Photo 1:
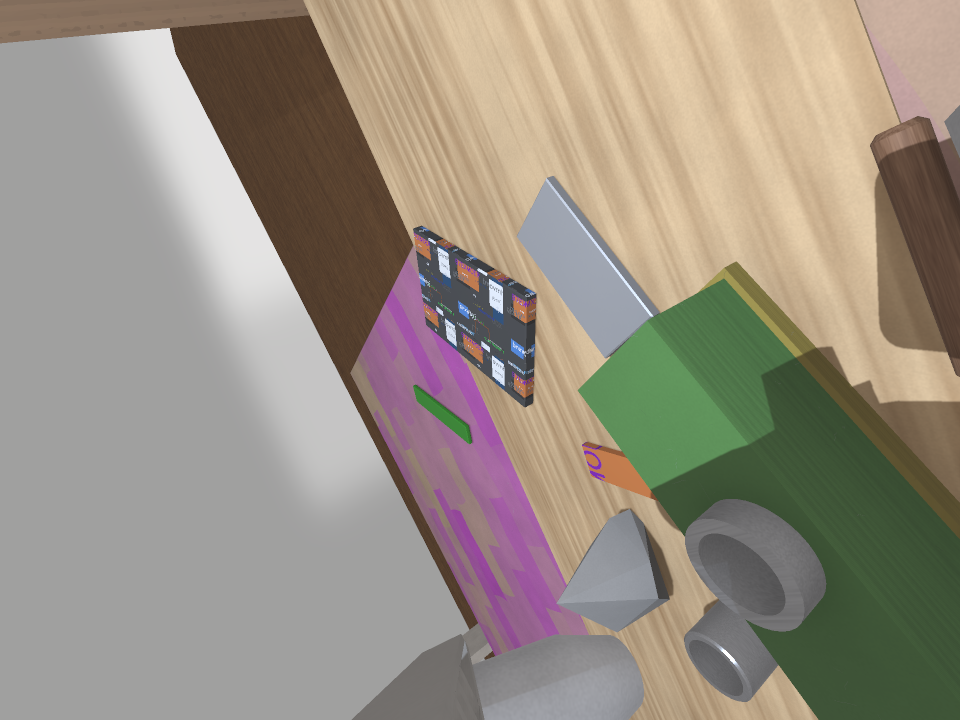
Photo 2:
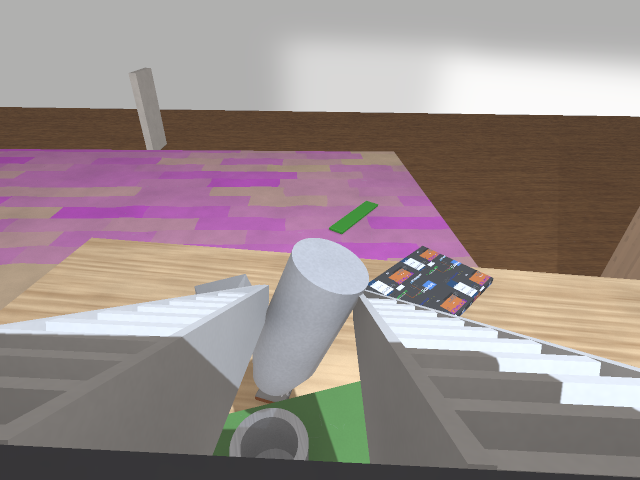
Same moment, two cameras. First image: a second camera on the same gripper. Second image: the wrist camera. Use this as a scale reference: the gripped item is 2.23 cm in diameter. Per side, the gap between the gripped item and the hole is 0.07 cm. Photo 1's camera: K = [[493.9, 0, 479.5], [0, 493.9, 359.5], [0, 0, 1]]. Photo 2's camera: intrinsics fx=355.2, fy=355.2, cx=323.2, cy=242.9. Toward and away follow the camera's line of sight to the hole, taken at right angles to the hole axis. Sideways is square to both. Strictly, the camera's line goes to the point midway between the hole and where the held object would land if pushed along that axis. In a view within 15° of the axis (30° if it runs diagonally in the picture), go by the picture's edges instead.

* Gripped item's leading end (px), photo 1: (619, 671)
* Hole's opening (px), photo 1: (738, 573)
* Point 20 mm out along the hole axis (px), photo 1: (692, 621)
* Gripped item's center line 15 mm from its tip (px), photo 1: (565, 694)
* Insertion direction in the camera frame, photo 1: [0.81, -0.39, 0.44]
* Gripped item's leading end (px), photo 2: (274, 375)
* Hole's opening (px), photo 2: (269, 444)
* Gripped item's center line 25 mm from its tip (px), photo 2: (297, 329)
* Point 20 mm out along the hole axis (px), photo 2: (266, 415)
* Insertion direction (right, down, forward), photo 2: [-0.03, 0.85, 0.53]
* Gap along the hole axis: 43.6 mm
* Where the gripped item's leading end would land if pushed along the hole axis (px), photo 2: (279, 444)
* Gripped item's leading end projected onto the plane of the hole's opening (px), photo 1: (732, 560)

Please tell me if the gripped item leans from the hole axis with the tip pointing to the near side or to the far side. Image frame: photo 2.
Far side

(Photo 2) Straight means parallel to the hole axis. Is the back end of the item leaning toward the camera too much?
Yes

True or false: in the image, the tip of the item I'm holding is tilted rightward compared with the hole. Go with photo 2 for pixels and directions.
False

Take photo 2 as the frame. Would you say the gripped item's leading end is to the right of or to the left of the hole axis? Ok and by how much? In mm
Right, 3.8 mm

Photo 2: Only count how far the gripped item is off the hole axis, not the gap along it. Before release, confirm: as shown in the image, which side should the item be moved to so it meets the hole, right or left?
Left
